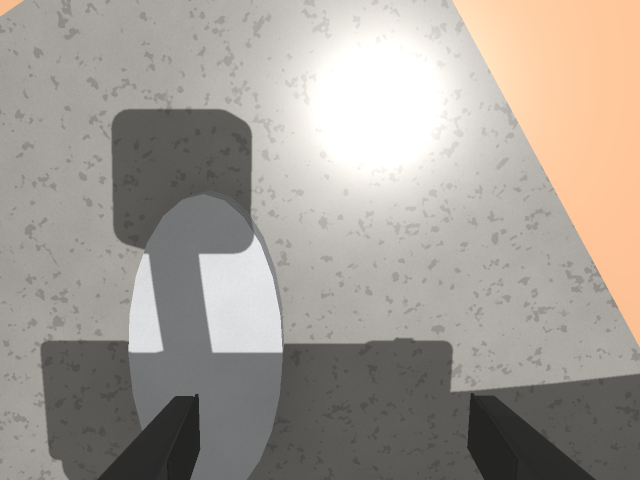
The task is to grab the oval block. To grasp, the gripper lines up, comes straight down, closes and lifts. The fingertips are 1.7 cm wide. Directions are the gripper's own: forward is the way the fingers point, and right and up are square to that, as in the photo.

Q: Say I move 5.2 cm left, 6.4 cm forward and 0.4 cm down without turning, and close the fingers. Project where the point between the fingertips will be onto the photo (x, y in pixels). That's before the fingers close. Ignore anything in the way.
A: (194, 348)

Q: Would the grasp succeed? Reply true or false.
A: true

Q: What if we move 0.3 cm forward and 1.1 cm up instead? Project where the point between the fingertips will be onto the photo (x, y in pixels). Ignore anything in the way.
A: (335, 381)

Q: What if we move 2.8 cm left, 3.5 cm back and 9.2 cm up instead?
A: (207, 62)

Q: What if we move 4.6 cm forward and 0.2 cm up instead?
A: (328, 352)
